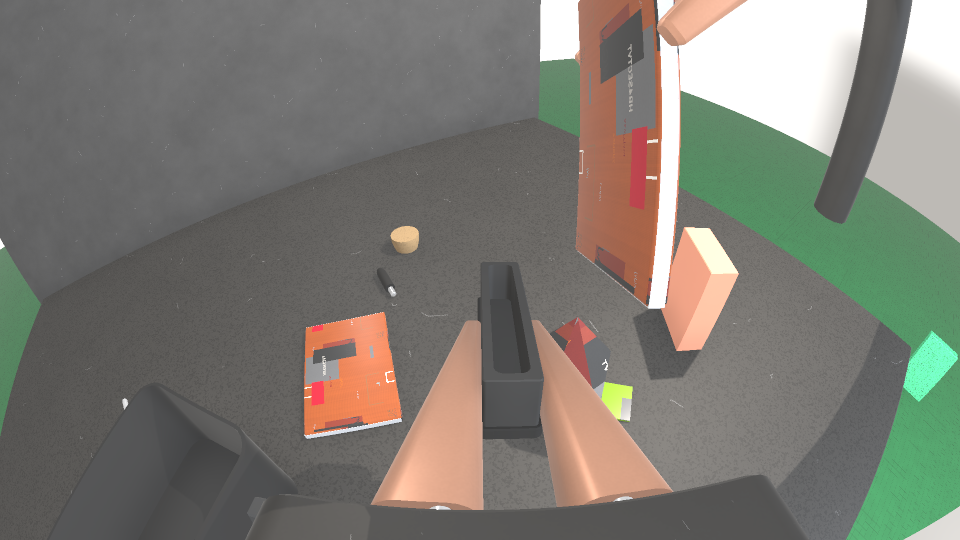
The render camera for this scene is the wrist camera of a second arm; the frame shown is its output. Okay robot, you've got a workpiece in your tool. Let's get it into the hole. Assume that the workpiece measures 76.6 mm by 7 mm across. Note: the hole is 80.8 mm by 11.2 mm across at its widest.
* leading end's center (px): (610, 272)
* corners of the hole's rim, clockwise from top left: (488, 264), (511, 264), (531, 372), (493, 373)

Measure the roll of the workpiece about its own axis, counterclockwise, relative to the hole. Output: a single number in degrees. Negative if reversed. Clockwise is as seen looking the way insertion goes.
1
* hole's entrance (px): (504, 306)
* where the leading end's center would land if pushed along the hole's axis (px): (604, 315)
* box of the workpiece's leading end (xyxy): [577, 251, 663, 307]
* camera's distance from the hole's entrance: 15.3 cm
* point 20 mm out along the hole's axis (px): (506, 257)

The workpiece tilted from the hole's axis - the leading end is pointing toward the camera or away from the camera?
toward

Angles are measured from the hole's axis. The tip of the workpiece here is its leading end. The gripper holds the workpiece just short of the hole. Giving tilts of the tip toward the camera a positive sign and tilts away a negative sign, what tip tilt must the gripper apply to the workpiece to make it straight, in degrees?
-10°
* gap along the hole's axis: 18 mm
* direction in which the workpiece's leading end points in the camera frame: [-0.01, 0.97, 0.24]
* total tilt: 10 degrees
